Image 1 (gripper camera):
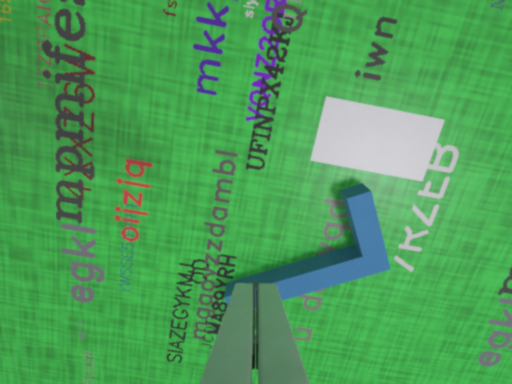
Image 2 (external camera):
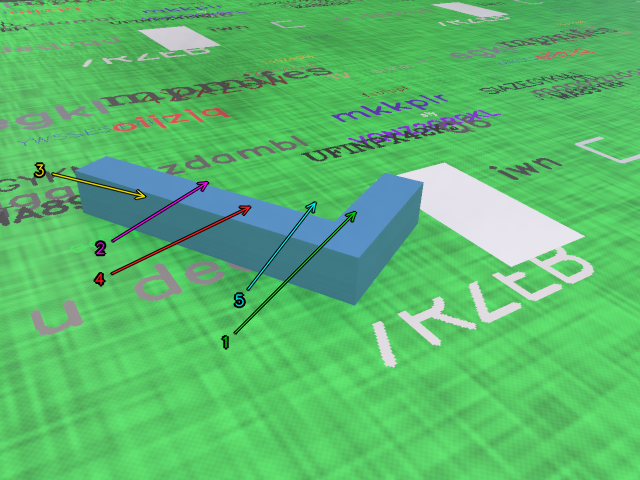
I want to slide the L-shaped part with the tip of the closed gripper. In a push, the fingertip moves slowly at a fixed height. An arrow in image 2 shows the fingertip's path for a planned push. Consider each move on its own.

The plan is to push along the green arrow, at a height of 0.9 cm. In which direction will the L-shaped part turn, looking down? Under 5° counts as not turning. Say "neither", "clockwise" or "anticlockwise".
anticlockwise

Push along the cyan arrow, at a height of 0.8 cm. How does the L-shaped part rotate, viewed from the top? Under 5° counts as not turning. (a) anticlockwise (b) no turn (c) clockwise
a

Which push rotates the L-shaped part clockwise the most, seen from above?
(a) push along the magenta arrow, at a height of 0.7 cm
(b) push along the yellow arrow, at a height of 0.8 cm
(a)
